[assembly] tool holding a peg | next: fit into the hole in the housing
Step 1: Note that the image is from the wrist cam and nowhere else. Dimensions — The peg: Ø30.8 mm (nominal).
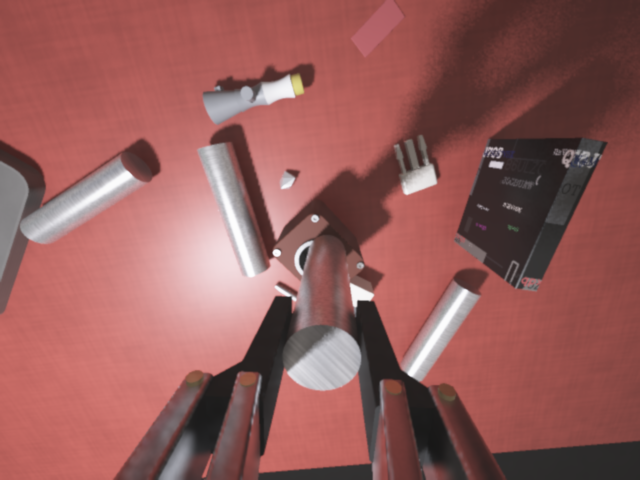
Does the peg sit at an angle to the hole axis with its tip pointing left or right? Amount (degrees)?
Right, 1°

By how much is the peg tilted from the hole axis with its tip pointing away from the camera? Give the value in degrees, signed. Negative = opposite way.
3

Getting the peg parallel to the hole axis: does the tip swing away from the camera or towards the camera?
Towards

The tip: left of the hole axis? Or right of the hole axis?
Right

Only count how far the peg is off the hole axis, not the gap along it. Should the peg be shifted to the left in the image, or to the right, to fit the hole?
It should be shifted to the left.

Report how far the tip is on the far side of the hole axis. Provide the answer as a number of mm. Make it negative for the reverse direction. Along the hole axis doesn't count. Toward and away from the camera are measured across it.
-8.7

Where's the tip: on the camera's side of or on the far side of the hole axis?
Camera's side
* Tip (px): (326, 252)
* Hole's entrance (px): (316, 261)
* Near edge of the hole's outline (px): (317, 244)
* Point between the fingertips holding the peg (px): (323, 317)
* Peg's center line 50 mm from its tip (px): (325, 277)
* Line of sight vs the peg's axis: 19°
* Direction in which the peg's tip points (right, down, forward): [0.02, -0.28, 0.96]
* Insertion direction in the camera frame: [0.00, -0.34, 0.94]
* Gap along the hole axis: 1.1 mm
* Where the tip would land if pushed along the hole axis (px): (326, 252)
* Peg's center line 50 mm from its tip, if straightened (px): (327, 281)
